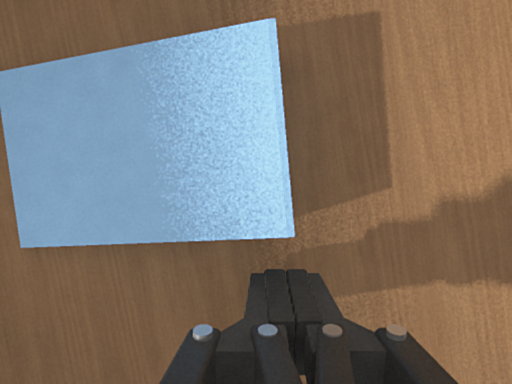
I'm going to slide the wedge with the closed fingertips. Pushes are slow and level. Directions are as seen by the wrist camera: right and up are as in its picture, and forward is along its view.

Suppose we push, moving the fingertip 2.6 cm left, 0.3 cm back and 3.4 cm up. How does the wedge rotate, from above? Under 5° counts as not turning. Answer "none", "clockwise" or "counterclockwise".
none

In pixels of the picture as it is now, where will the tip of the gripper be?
(203, 187)

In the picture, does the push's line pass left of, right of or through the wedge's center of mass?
Through it

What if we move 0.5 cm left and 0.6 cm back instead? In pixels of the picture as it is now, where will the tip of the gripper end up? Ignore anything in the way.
(271, 296)

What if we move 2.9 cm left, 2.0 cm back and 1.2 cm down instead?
(186, 355)
